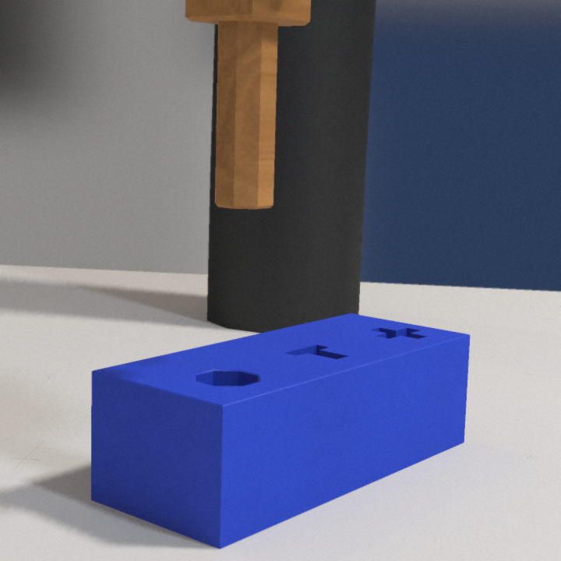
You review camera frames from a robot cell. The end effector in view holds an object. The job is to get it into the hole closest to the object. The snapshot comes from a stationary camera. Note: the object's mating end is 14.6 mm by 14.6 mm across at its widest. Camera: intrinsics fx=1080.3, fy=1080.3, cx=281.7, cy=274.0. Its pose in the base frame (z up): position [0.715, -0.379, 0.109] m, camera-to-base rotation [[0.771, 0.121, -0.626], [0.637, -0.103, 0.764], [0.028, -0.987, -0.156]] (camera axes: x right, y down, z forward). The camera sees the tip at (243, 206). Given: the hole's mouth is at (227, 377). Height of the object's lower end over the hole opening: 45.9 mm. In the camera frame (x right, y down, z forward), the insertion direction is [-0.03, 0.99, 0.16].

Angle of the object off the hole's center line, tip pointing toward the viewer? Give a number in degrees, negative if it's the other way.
0
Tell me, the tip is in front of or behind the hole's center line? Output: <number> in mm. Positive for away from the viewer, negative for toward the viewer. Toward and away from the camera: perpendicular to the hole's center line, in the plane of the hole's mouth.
-3
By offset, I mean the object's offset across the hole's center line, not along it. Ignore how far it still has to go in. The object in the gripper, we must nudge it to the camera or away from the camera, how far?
Away from the camera, 3 mm.
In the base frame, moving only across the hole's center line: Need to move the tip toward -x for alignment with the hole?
Yes
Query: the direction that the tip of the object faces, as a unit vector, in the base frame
[0.00, 0.00, -1.00]
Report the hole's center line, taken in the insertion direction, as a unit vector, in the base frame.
[0.00, 0.00, -1.00]
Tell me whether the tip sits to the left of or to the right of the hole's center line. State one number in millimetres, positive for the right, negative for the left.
3
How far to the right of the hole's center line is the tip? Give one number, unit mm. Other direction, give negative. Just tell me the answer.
3
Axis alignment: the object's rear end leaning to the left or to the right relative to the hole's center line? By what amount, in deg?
0 deg
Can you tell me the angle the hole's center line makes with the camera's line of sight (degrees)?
75
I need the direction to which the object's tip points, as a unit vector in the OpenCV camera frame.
[-0.03, 0.99, 0.16]
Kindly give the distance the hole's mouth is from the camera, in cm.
28.8 cm
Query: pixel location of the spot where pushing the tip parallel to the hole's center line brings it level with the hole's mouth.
(239, 380)
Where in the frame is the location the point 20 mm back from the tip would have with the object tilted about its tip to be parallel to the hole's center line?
(245, 127)
